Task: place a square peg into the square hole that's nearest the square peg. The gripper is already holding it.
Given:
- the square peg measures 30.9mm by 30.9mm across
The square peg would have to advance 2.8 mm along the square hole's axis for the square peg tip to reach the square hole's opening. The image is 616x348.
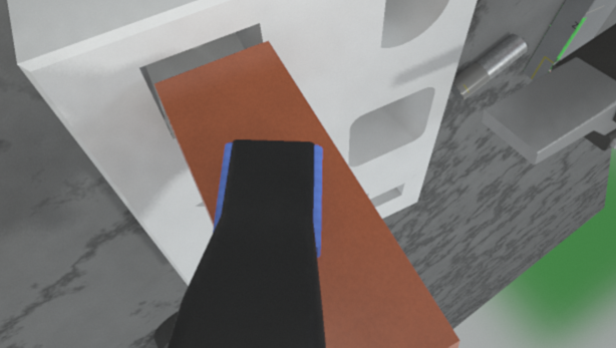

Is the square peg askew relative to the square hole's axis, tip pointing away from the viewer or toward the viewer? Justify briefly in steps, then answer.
Tip at [220, 95]
50 mm back along its center line: [302, 254]
If it were straight, that would be at [296, 253]
The difference has a component of 3.8 px away from the viewer
At about 1.56 px/mm, that's 3.8 / 1.56 = 2.4 mm
Its back end leans asin(2.4 / 50) = 3° that way, so its tip points toward the viewer
=> toward

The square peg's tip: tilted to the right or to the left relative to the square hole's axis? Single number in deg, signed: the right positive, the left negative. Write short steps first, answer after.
Tip at [220, 95]
50 mm back along its center line: [302, 254]
If it were straight, that would be at [296, 253]
The difference has a component of 5.2 px to the right
At about 4.5 px/mm, that's 5.2 / 4.5 = 1.2 mm
Its back end leans asin(1.2 / 50) = 1° that way, so its tip points to the left
=> -1

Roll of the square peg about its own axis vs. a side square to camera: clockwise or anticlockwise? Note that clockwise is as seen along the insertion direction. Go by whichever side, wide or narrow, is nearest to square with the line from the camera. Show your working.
Across its tip, its midline runs from [170, 115] to [267, 76]
Square to the camera, that would run from [172, 119] to [266, 72]
So it's rolled about 8° clockwise
=> clockwise

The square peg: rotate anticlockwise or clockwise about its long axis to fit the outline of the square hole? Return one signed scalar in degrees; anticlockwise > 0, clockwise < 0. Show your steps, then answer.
Across its tip, its midline runs from [170, 115] to [267, 76]
Matched to the square hole, that would run from [170, 116] to [267, 75]
So it's rolled about 2° clockwise
=> 2

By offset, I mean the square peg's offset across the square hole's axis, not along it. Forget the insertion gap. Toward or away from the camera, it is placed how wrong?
Too far away from the camera

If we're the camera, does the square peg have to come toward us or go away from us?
toward us

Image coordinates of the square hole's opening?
[213, 85]

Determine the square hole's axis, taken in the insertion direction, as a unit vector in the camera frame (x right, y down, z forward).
[-0.41, -0.71, 0.57]

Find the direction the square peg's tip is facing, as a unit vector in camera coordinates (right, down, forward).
[-0.44, -0.73, 0.53]

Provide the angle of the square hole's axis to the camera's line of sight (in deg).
49

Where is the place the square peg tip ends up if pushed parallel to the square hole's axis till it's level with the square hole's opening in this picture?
[216, 88]
